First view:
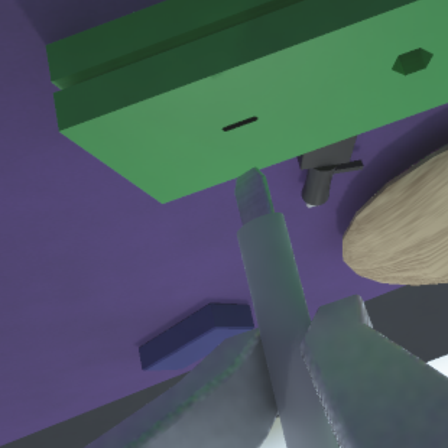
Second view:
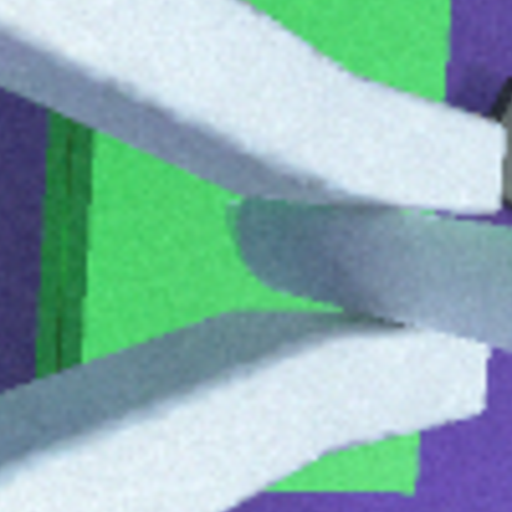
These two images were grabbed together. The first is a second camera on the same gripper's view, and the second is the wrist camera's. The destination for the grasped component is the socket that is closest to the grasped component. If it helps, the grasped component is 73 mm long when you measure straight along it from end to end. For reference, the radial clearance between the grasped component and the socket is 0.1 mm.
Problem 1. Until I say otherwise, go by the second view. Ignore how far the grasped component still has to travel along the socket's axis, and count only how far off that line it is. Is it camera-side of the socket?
Yes.
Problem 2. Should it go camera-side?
No.
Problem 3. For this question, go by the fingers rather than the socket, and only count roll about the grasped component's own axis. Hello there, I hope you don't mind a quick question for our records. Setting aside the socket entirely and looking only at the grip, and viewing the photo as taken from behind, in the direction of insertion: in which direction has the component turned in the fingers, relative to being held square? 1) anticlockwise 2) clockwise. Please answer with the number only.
1
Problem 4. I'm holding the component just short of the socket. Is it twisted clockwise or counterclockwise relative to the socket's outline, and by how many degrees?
Counterclockwise, 23 degrees.
